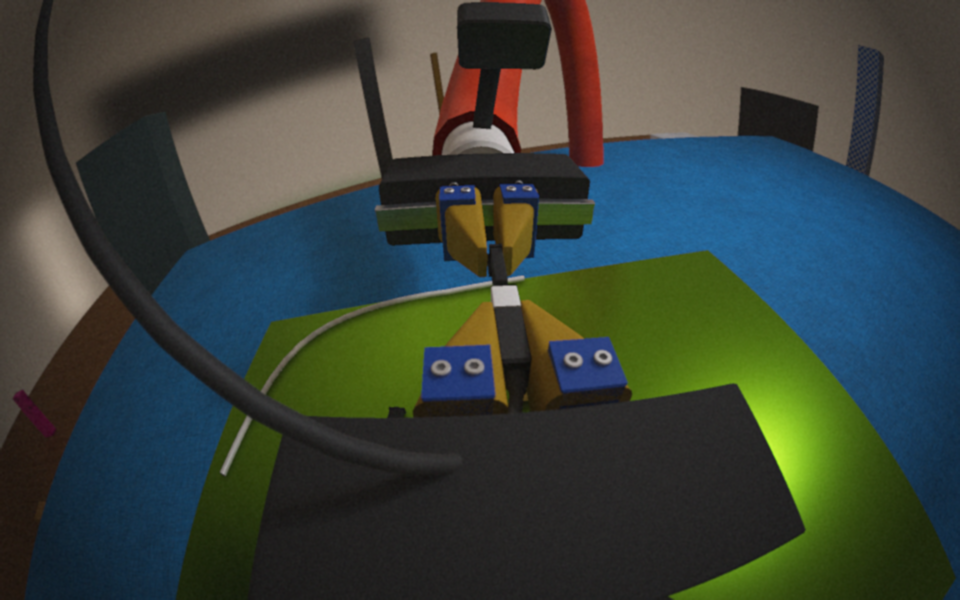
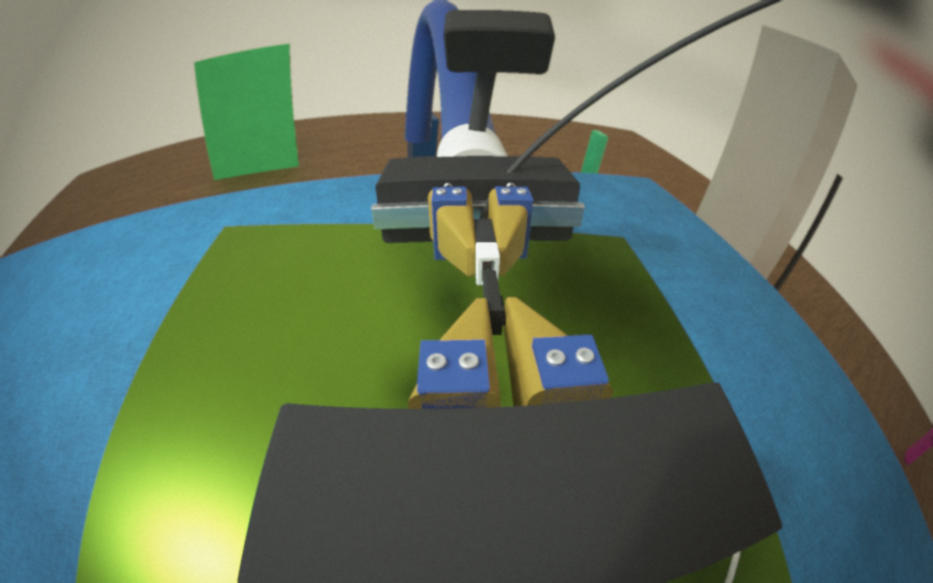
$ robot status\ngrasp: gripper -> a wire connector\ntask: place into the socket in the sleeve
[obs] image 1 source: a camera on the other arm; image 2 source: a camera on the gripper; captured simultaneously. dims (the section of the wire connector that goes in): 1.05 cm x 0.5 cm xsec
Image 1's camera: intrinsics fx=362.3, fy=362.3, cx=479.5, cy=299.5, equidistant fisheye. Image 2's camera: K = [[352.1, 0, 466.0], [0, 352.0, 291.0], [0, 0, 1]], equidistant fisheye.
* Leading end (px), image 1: (501, 291)
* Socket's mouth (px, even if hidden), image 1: (503, 301)
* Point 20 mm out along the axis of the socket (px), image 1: (497, 270)
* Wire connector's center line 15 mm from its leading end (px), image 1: (497, 268)
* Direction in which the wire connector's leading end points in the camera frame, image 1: [0.06, 0.63, -0.77]
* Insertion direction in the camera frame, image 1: [0.06, 0.63, -0.77]
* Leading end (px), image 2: (489, 280)
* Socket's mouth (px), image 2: (488, 271)
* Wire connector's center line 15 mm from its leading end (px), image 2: (492, 304)
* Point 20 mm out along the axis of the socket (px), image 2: (492, 302)
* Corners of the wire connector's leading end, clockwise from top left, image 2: (483, 269), (496, 269), (494, 290), (482, 290)
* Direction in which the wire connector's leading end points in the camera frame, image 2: [-0.03, -0.62, 0.78]
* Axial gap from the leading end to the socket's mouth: 6.2 mm
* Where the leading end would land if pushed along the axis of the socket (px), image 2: (488, 271)
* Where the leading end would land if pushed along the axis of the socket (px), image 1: (503, 301)

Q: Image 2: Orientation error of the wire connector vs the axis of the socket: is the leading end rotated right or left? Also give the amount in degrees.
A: 0°

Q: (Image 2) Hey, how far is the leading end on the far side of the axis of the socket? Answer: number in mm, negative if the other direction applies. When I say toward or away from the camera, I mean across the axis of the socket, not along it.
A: 0.0
